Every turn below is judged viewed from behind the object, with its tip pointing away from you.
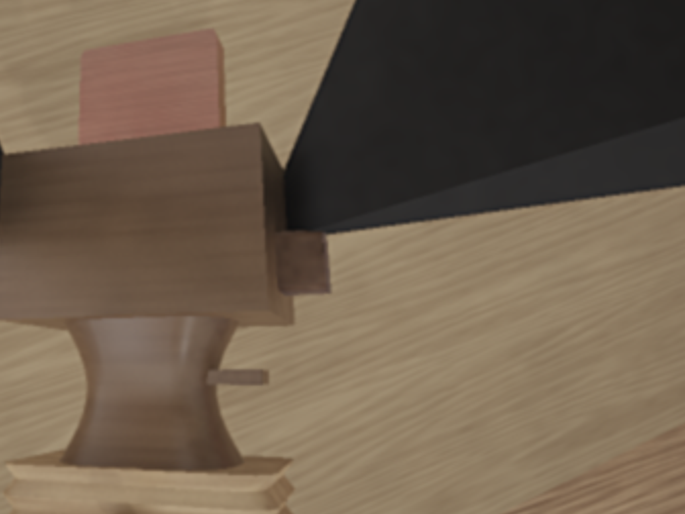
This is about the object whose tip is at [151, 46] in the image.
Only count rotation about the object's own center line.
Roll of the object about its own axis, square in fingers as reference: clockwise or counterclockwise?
Counterclockwise
